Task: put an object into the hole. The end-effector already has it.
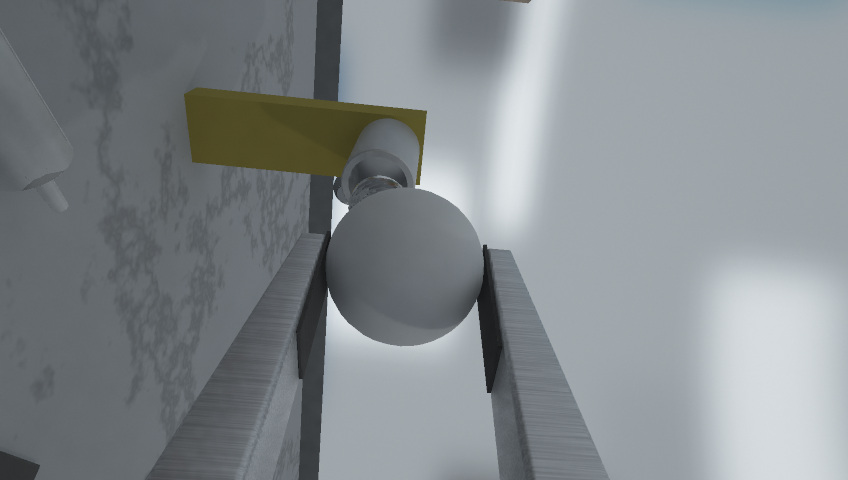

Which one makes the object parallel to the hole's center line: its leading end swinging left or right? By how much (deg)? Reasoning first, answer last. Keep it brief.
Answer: Leading end at x=377, y=202
50 mm back along its center line: x=417, y=296
If it were straight, that would be at x=349, y=306
The difference has a component of 63.0 px right
At about 5.04 px/mm, that's 63.0 / 5.04 = 12.5 mm
Its rear end leans asin(12.5 / 50) = 14° that way, so its leading end points left
Final answer: right, 14°
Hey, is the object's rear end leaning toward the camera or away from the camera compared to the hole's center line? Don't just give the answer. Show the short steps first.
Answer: Leading end at x=377, y=202
50 mm back along its center line: x=417, y=296
If it were straight, that would be at x=349, y=306
The difference has a component of 22.3 px toward the camera
At about 4.17 px/mm, that's 22.3 / 4.17 = 5.3 mm
Its rear end leans asin(5.3 / 50) = 6° that way, so its leading end points away from the camera
Final answer: toward
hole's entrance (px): x=377, y=185
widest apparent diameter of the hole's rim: 59 px
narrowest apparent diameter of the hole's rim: 54 px
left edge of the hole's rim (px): x=349, y=176
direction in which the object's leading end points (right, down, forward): [-0.24, -0.43, 0.87]
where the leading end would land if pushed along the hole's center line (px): x=382, y=184
